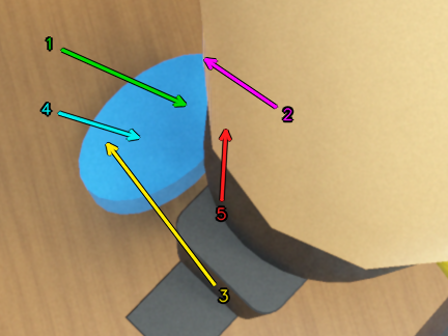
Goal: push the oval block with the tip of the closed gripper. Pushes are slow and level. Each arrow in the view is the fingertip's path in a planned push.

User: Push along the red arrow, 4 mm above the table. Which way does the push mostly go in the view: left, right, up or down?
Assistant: up

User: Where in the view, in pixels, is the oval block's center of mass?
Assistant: (160, 137)

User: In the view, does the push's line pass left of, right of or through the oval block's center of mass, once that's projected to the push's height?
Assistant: Right of it

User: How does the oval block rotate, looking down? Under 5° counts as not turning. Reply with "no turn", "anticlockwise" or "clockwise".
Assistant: anticlockwise
